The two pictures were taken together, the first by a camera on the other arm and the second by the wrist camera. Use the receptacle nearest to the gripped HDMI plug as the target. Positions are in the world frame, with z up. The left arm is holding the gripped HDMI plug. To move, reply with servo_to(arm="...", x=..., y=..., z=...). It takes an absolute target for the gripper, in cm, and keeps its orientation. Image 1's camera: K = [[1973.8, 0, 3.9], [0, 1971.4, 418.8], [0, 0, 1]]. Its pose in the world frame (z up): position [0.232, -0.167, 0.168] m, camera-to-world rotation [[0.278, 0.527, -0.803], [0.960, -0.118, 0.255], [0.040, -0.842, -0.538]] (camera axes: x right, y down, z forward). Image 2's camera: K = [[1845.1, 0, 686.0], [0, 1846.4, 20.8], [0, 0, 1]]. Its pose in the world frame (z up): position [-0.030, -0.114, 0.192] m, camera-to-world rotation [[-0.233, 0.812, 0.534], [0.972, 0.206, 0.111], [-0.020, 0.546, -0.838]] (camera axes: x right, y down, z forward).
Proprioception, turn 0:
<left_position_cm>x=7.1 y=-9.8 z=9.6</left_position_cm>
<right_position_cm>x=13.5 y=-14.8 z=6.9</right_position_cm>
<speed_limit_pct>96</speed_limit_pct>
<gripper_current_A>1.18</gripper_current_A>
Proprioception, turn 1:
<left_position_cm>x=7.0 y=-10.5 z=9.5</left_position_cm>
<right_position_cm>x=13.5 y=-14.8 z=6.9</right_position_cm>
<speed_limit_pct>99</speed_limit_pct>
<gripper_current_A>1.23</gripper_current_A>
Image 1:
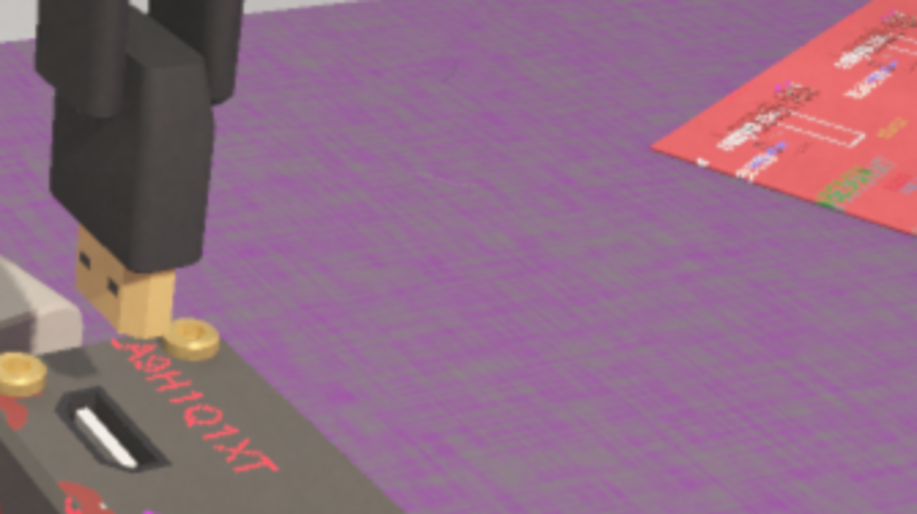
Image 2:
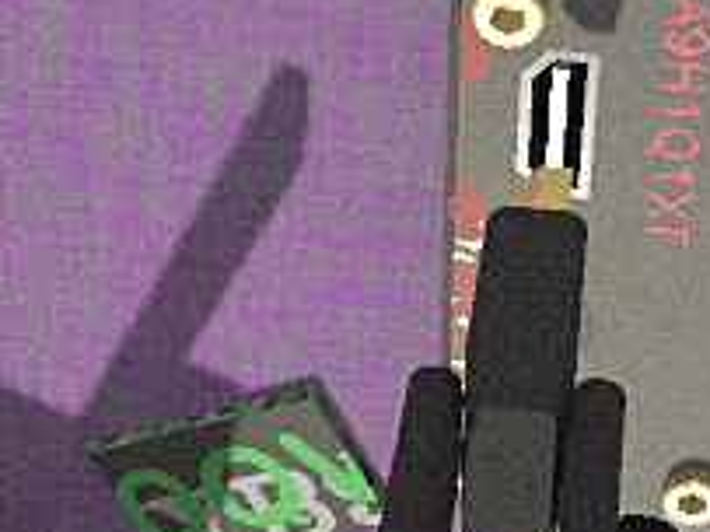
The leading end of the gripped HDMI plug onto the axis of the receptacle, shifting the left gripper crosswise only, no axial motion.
servo_to(arm="left", x=7.0, y=-10.5, z=9.5)
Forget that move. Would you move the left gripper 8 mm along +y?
servo_to(arm="left", x=7.0, y=-9.7, z=9.5)
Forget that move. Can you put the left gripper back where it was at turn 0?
servo_to(arm="left", x=7.1, y=-9.8, z=9.6)
